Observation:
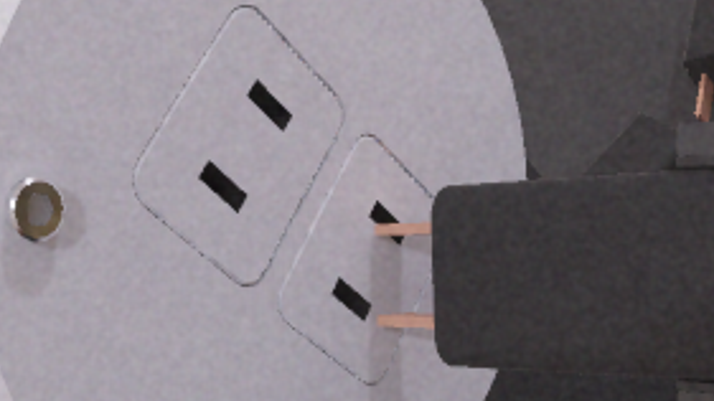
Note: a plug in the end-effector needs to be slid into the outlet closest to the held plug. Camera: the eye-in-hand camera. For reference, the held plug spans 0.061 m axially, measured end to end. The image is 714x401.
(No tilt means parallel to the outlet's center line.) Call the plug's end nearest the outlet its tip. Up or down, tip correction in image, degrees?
Up 3°

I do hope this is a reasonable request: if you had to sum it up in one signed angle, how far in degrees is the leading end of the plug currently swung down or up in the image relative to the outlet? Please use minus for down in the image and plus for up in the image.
-3°

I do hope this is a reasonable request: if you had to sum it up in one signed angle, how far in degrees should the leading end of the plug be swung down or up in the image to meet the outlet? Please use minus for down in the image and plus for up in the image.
+3°

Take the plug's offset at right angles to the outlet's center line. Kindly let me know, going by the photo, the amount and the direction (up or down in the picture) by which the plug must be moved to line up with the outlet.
Up, 1.8 mm

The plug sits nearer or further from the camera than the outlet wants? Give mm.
Further, 3.4 mm.

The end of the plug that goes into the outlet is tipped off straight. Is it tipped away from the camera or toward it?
toward

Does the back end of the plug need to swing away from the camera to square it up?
No

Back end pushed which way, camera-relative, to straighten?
Toward the camera.

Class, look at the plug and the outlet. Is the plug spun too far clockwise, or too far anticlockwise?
anticlockwise

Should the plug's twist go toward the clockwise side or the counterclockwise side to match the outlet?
clockwise
